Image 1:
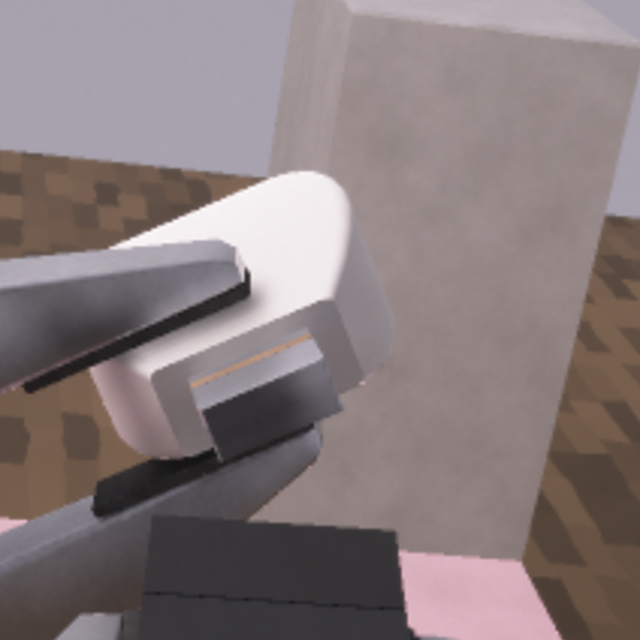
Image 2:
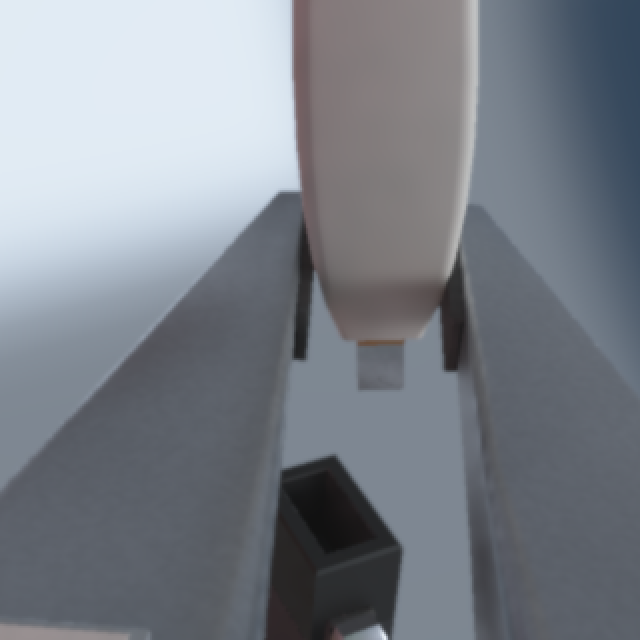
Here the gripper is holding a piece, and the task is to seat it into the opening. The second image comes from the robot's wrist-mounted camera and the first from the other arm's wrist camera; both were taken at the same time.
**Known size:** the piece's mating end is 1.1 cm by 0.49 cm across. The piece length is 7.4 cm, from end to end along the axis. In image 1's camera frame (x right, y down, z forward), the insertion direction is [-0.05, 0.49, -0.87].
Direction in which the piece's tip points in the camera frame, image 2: [0.03, 0.78, 0.62]
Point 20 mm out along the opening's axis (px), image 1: (267, 472)
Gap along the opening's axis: 21.3 mm

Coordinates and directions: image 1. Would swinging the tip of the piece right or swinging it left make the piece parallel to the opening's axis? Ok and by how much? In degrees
6 degrees left

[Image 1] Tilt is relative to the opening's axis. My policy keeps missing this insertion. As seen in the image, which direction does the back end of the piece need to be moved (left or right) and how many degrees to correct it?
Right, 6 degrees
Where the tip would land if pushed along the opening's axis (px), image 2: (363, 498)
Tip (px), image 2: (378, 355)
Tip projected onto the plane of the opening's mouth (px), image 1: (272, 528)
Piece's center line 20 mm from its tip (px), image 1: (247, 354)

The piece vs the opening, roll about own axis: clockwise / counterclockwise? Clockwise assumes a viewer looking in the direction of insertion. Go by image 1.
Clockwise

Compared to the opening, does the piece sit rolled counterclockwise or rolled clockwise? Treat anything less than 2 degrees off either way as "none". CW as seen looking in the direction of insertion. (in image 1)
Clockwise
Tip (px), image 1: (271, 410)
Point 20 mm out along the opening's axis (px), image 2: (337, 373)
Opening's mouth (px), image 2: (326, 509)

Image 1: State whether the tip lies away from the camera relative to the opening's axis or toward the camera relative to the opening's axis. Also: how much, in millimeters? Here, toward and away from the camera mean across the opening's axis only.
4.9 mm toward
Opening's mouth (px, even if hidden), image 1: (267, 588)

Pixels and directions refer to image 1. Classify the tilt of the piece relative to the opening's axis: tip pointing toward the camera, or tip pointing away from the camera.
Toward

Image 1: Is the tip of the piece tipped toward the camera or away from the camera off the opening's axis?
Toward
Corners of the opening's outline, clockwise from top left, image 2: (279, 482), (327, 468), (375, 537), (325, 553)
